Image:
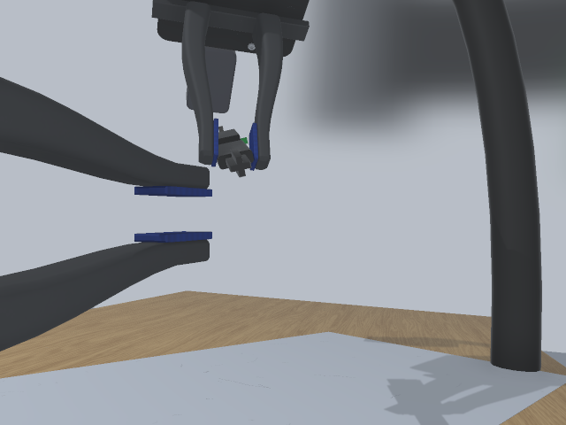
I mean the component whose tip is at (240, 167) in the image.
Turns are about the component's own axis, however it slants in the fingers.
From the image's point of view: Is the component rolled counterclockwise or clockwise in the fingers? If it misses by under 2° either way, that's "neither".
Counterclockwise
